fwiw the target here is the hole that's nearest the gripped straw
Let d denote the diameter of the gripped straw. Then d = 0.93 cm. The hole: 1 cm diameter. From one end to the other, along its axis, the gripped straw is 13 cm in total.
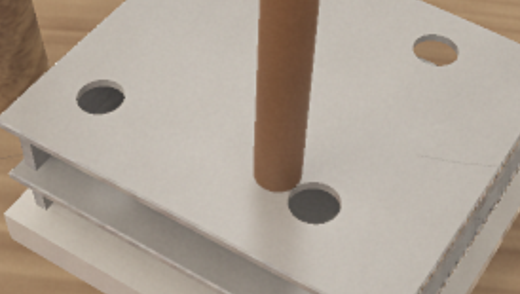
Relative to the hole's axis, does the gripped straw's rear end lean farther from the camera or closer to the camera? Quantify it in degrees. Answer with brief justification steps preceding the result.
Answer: If it were straight, the gripped straw would be seen about 40° from end-on
It's seen about 37° from end-on
Its rear end leans 40 - 37 = 3° closer to the camera, so its leading end points farther from the camera
Answer: 3° closer

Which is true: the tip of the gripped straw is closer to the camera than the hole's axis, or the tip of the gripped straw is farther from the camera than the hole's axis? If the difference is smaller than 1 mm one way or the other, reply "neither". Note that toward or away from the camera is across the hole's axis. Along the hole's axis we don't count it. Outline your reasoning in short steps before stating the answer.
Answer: Leading end at (277, 172), hole at (314, 202)
Gap along the axis ≈ 0.5 mm
Pushed straight in, it lands at (277, 174)
Its miss has a component of 26.5 px farther from the camera
Scale that way ≈ 4.14 px/mm
Offset = 26.5 / 4.14 = 6.4 mm
Answer: farther

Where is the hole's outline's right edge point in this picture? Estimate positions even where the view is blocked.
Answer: (341, 204)

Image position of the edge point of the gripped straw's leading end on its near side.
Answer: (276, 192)

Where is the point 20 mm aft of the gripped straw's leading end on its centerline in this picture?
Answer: (282, 103)

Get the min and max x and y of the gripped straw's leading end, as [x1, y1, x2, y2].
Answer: [252, 152, 302, 192]

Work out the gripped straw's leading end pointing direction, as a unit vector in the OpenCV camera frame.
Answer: [-0.01, 0.51, 0.86]

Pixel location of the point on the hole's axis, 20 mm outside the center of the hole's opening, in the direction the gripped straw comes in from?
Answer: (320, 128)

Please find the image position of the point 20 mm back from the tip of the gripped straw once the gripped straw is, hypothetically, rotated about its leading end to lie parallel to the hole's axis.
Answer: (280, 97)
